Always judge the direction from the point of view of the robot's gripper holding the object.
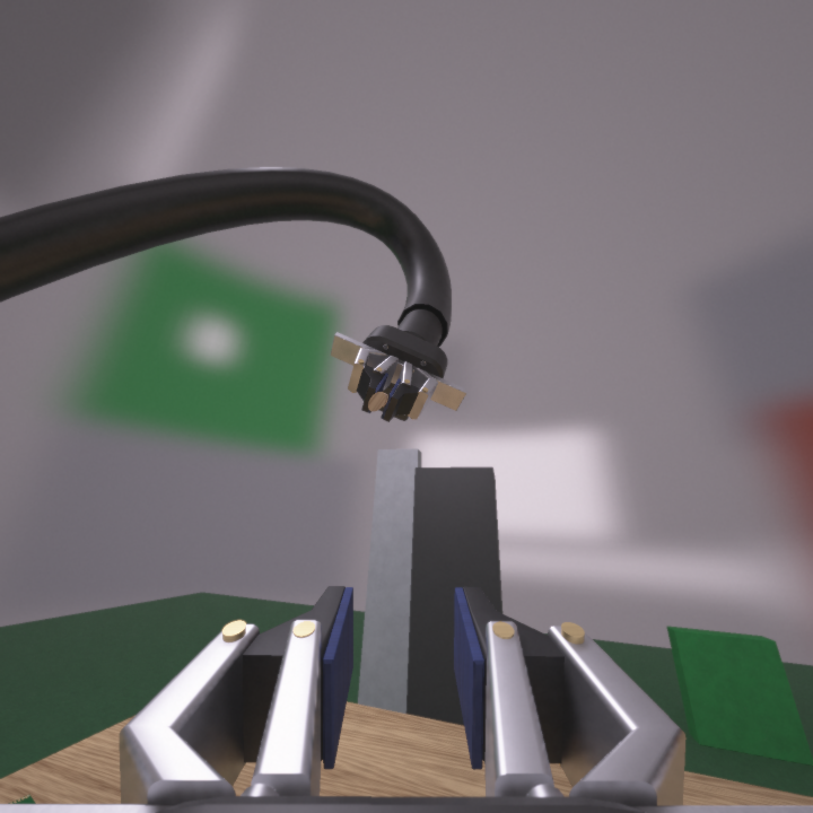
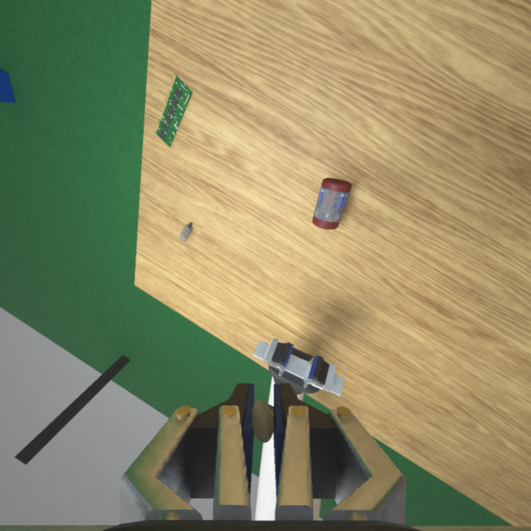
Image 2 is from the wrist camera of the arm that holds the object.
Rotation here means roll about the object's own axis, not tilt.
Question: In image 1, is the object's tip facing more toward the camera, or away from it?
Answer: Toward
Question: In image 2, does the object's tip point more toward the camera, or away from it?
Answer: Away
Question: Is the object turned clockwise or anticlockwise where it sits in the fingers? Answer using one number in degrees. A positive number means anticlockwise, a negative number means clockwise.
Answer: +12
